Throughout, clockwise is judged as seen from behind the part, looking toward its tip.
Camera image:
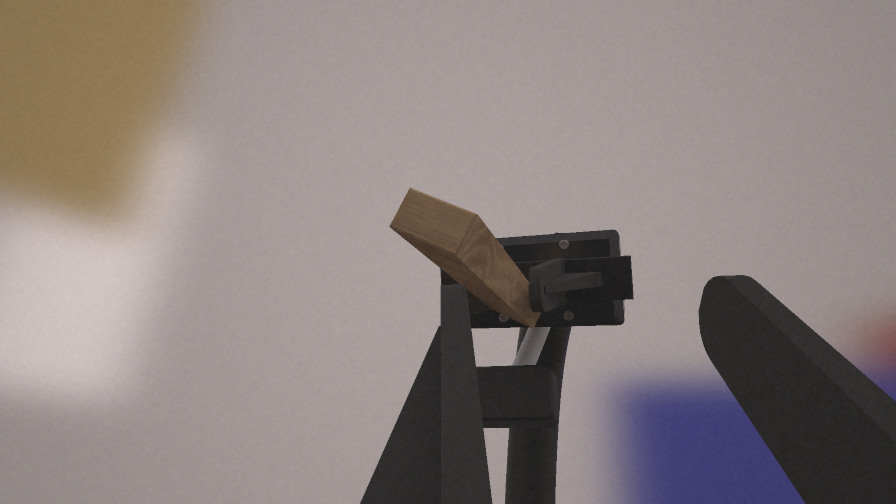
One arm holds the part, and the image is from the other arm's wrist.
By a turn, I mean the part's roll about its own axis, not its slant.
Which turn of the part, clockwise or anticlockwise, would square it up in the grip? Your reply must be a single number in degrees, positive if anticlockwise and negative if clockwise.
-26
